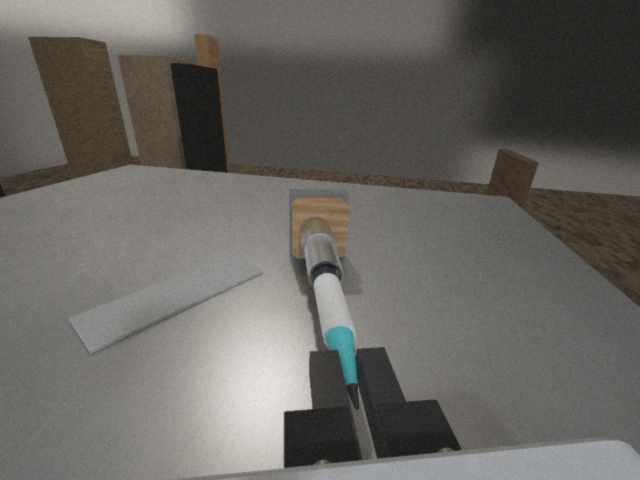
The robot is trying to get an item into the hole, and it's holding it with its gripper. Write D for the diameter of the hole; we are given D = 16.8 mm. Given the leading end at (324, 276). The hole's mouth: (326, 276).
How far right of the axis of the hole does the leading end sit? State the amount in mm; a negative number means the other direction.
-0.9

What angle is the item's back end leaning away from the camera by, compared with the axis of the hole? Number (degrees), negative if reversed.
-1

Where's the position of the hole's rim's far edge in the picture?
(328, 286)

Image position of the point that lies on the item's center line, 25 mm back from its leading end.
(330, 298)

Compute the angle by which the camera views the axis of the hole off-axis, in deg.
33

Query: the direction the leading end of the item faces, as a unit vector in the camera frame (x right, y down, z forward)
[-0.12, -0.43, 0.90]

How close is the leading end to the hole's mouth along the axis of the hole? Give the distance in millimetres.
0.2 mm

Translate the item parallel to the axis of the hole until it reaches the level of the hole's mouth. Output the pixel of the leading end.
(324, 276)

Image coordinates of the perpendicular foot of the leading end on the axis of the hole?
(326, 276)
